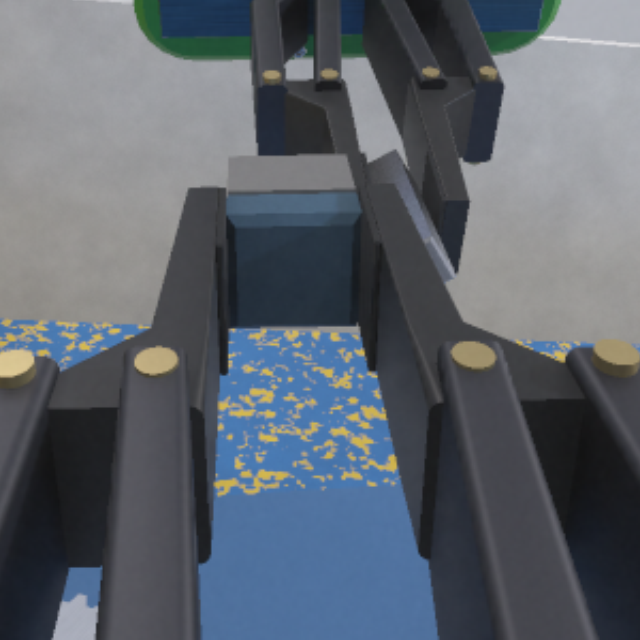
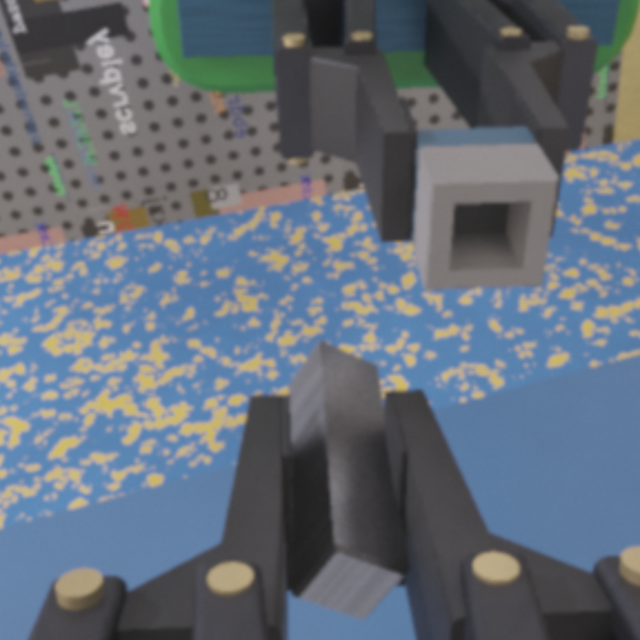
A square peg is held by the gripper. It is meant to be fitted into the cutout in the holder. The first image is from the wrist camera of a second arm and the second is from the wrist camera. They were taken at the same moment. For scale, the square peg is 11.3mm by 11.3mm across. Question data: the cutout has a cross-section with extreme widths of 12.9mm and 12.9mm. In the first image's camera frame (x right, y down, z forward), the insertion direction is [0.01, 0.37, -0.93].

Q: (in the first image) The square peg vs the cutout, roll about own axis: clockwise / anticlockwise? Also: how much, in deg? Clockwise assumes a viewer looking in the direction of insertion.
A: 30° clockwise
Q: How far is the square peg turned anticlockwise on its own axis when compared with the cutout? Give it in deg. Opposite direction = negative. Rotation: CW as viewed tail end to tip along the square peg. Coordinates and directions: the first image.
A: -30
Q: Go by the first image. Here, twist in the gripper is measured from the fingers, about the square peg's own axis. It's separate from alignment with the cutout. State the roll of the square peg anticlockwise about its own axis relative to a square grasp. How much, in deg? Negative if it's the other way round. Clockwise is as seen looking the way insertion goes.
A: -30
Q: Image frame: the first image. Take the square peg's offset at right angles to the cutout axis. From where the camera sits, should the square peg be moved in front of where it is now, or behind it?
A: in front
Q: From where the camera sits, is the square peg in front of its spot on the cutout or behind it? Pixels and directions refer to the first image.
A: behind
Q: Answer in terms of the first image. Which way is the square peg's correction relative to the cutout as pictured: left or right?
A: Left
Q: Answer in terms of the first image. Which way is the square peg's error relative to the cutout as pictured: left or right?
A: Right
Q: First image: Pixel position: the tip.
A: (420, 270)
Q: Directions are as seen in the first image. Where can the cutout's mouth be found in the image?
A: (287, 206)
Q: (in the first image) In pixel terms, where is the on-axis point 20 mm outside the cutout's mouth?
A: (283, 162)
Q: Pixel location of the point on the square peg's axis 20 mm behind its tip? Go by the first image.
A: (403, 223)
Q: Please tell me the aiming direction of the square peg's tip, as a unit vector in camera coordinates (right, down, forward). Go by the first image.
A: [0.01, 0.37, -0.93]
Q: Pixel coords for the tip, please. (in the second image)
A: (331, 373)
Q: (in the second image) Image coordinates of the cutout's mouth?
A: (489, 236)
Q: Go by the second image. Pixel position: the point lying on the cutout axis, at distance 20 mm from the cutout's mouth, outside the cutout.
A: (516, 300)
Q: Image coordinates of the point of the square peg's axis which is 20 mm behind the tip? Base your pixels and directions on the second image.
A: (338, 452)
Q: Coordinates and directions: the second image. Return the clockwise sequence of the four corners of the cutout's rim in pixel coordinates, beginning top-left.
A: (454, 203), (531, 201), (522, 268), (448, 270)
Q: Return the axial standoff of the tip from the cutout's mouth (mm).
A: 10.1
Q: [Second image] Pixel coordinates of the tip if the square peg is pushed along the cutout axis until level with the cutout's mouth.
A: (328, 340)
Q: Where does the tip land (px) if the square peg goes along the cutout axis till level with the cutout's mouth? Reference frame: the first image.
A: (430, 298)
